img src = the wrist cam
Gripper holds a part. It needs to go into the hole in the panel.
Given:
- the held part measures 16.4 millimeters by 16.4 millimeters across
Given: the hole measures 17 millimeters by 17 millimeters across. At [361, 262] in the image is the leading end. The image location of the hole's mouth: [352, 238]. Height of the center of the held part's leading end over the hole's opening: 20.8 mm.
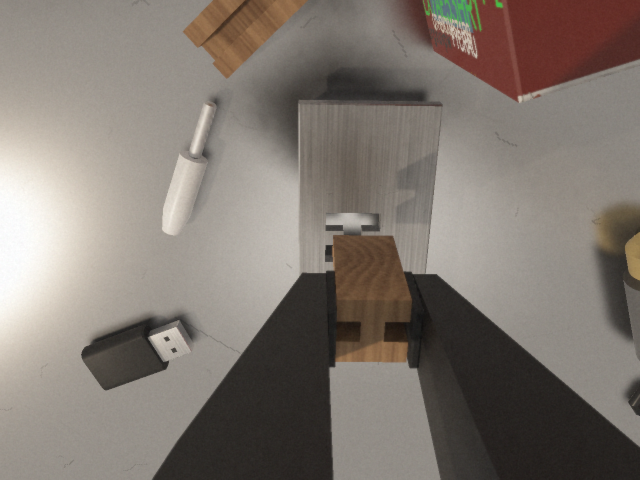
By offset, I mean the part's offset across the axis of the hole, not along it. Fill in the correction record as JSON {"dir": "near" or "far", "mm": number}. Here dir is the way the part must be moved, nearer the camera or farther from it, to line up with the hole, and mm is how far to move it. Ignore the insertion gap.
{"dir": "far", "mm": 1.8}
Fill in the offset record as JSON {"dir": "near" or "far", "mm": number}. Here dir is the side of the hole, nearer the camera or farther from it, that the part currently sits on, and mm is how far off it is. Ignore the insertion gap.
{"dir": "near", "mm": 1.8}
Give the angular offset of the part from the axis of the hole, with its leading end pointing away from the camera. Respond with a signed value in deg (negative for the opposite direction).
0
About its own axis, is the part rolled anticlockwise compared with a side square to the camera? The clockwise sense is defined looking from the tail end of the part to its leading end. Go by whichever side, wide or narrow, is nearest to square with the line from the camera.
no
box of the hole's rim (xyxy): [325, 212, 380, 262]
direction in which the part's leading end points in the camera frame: [0.00, -0.42, 0.91]
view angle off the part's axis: 27°
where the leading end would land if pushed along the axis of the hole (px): [357, 232]
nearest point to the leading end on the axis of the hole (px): [356, 268]
